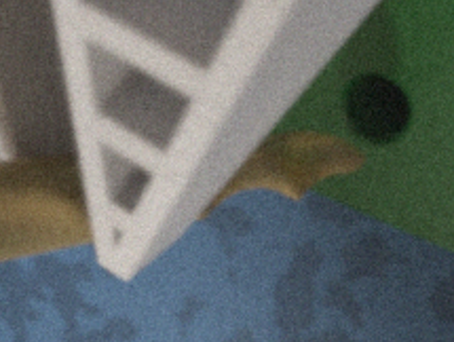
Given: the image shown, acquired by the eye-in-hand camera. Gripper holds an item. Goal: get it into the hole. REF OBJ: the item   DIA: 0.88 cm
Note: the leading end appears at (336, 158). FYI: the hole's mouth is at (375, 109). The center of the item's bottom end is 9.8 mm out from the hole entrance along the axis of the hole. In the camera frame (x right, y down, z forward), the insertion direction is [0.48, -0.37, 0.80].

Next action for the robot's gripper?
Swing the item's tail end 8° to the right and 14° toward the bottom of the picture, pivoting on its leading end. Move the item 2 mm to the right and 4 mm toward the top of the picture. Then slide it straight in.
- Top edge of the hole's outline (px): (378, 77)
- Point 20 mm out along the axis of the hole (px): (322, 157)
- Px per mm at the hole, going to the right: 7.0
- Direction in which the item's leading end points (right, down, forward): [0.58, -0.11, 0.81]
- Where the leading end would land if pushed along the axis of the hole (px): (361, 135)
